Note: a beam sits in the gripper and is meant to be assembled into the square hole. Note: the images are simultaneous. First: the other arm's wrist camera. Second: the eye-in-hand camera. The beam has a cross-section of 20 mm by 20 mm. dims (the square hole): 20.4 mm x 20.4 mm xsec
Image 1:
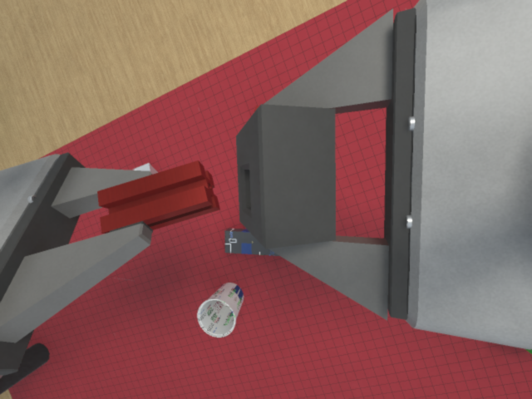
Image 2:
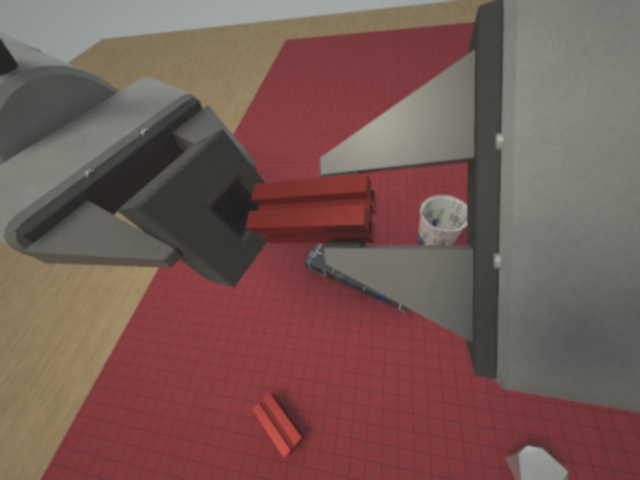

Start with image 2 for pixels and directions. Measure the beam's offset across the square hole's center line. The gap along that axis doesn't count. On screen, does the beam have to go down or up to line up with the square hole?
Up

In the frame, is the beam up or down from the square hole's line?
It's down from the line in the frame.

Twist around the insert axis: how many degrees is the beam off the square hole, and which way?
22°, counterclockwise

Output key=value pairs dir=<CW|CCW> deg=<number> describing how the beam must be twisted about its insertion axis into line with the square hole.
dir=CW deg=22

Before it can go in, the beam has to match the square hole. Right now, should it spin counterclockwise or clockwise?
clockwise

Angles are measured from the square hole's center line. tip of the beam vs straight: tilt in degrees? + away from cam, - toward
-21°

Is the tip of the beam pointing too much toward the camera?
Yes

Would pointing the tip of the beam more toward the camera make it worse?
Yes

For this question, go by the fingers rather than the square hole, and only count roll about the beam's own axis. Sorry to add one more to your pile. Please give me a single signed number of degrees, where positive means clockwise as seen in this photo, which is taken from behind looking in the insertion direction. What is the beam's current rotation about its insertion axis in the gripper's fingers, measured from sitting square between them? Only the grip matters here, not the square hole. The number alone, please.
26

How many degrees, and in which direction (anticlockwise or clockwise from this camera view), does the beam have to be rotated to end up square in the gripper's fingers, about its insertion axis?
26°, anticlockwise

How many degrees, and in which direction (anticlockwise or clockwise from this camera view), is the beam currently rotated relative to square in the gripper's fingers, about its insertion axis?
26°, clockwise
